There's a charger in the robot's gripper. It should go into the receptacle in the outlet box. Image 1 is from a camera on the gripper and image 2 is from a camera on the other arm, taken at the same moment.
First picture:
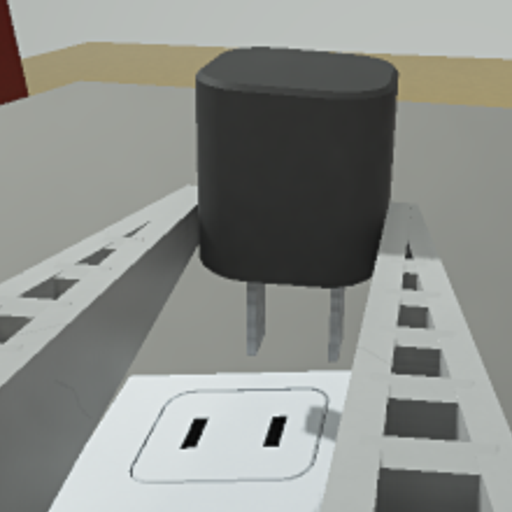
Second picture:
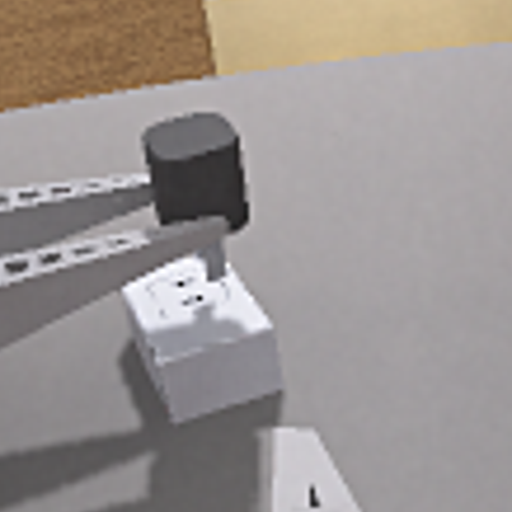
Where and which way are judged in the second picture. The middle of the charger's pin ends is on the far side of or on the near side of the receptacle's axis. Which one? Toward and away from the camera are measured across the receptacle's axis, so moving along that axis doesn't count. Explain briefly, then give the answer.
The second picture: leading end at (211, 268), receptacle at (188, 291)
The first picture: leading end at (295, 349), receptacle at (235, 431)
Let g be the gap along the axis, d the offset away from the second picture's camera, and s the offset to the right in the second picture
s ≈ 8.4 mm
In the second picture it looks 5.3 mm out along the axis: 0.88 g + 0.47 d - 0.01 s = 5.3
In the first picture it looks 11.1 mm across the axis (right is positive): -0.87 d + 0.5 s = 11.1
Solving: g = 10.4 mm, d = -7.9 mm
=> Near side
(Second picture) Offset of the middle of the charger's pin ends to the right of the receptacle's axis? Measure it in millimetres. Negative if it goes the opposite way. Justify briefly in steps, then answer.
Leading end at (211, 268), receptacle at (188, 291)
Gap along the axis ≈ 10.3 mm
Pushed straight in, it lands at (217, 297)
Its miss has a component of 26.9 px right
Scale that way ≈ 3.21 px/mm
Offset = 26.9 / 3.21 = 8.4 mm
=> 8.4
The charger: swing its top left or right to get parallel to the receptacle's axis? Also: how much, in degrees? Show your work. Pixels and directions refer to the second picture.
Leading end at (211, 268)
30 mm back along its center line: (197, 183)
If it were straight, that would be at (193, 178)
The difference has a component of 2.5 px right
At about 3.46 px/mm, that's 2.5 / 3.46 = 0.7 mm
Its top leans asin(0.7 / 30) = 1° that way, so its leading end points left
=> 1 degree left
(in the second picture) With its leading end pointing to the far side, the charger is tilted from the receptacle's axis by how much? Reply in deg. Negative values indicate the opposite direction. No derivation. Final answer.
7
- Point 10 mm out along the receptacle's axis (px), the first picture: (226, 377)
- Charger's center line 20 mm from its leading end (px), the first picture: (298, 235)
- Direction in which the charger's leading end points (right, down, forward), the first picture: [-0.08, 0.94, 0.34]
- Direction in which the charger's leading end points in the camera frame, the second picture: [0.09, 0.76, 0.65]
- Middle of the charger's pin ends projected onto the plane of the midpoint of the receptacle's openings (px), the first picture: (301, 402)
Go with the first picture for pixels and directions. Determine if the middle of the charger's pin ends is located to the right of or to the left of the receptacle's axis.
Right
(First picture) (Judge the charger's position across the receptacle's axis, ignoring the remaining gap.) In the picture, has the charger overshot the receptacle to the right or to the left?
It has overshot to the right.
